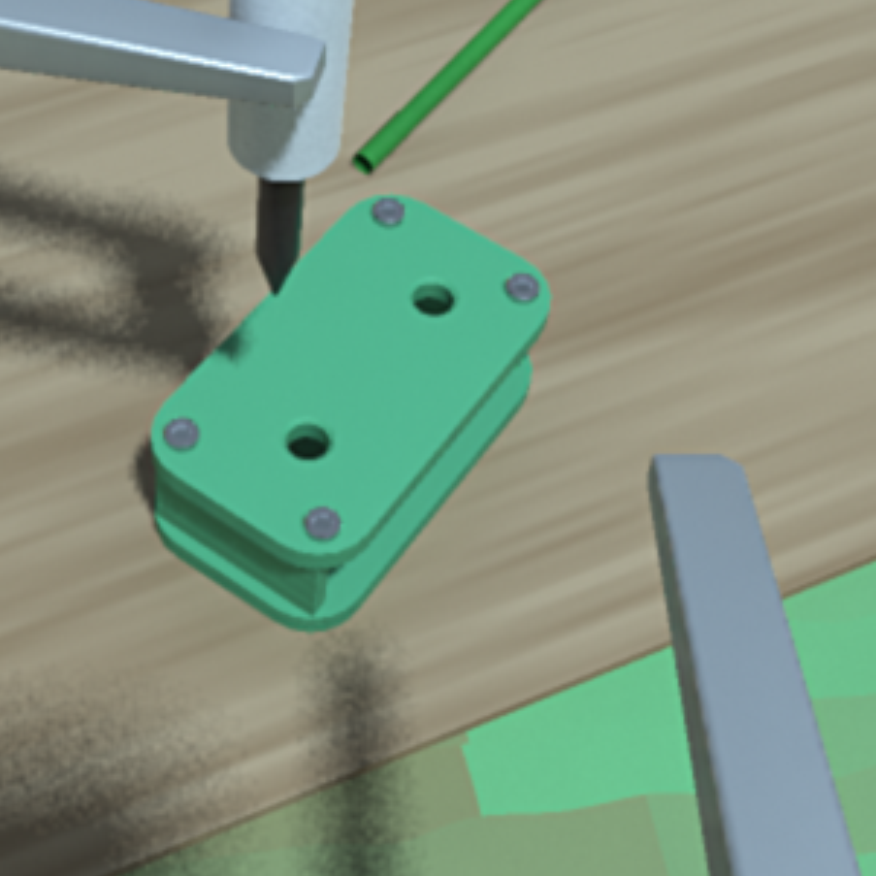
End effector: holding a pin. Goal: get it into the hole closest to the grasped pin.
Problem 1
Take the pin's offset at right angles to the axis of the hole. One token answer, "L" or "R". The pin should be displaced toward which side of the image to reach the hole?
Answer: R
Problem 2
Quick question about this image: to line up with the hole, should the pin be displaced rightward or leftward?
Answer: It should be displaced rightward.
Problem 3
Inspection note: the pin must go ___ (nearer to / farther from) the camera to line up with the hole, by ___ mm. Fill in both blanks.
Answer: Nearer to, 1.1 mm
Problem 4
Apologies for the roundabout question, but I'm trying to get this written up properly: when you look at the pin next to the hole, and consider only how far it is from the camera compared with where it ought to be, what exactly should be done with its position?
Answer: Move it closer to the camera
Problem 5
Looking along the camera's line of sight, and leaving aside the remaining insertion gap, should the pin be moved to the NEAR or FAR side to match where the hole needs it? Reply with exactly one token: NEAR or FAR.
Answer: NEAR
